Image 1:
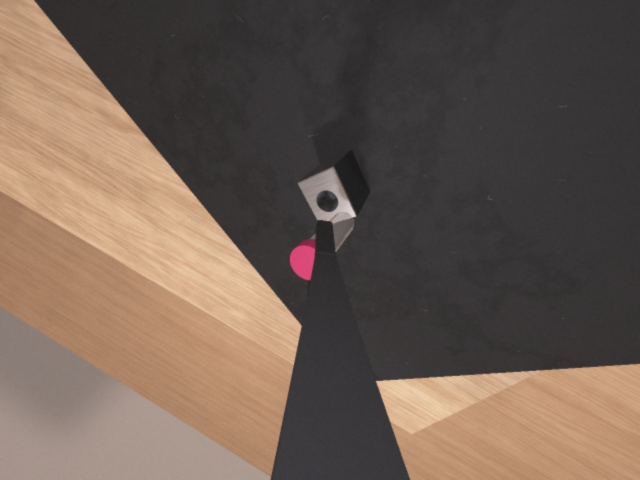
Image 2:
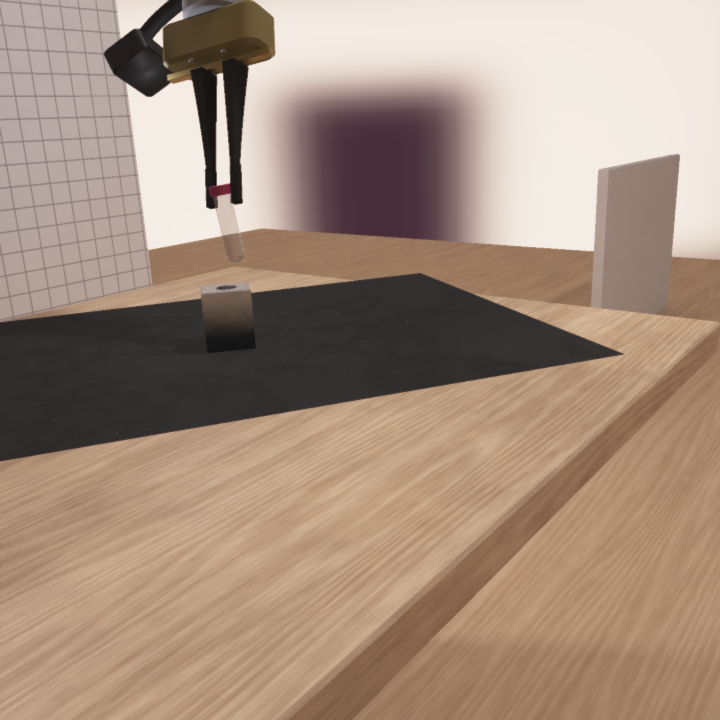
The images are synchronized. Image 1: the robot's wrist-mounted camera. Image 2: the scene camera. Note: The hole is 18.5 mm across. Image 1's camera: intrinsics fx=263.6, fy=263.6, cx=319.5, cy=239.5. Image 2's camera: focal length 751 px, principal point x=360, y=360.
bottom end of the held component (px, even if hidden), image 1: x=345, y=219
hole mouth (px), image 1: x=327, y=201
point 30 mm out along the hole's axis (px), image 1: x=313, y=218
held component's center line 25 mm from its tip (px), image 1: x=334, y=232
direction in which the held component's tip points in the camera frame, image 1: [0.36, -0.38, 0.85]
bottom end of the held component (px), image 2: x=237, y=261
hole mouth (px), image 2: x=226, y=287
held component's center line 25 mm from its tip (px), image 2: x=231, y=234
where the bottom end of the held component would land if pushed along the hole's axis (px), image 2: x=239, y=282
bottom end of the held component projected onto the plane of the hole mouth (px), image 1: x=352, y=208
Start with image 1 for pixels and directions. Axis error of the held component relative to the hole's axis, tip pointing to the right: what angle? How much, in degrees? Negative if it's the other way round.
1
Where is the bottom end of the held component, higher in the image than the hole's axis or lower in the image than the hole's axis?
lower
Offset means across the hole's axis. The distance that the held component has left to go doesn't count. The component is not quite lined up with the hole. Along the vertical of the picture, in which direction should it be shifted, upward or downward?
Upward
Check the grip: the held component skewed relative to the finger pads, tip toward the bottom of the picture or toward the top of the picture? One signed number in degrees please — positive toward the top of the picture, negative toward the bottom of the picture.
1
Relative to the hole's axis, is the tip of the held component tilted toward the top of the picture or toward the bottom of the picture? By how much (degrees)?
8° down
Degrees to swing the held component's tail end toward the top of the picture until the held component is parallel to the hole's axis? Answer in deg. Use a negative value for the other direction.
-8
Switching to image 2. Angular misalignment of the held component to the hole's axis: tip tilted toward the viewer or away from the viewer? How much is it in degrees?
2° toward
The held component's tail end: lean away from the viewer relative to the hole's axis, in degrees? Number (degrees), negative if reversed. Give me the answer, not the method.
2
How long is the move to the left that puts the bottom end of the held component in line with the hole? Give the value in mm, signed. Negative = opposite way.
12
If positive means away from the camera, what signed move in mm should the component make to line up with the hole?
-17 mm
